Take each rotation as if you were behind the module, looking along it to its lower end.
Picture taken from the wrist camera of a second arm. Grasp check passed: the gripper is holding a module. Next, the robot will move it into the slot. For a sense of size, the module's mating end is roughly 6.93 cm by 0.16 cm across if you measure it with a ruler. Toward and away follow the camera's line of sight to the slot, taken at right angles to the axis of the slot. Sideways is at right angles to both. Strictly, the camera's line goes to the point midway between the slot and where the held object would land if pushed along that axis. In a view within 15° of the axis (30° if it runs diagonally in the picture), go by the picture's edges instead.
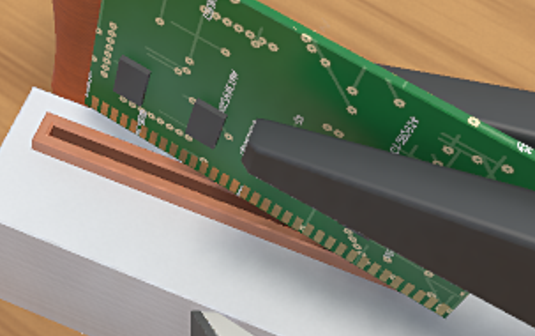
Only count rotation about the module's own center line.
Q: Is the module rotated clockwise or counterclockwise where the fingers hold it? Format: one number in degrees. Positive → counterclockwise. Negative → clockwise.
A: -11

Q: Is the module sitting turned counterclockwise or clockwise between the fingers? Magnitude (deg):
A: Clockwise, 11 deg
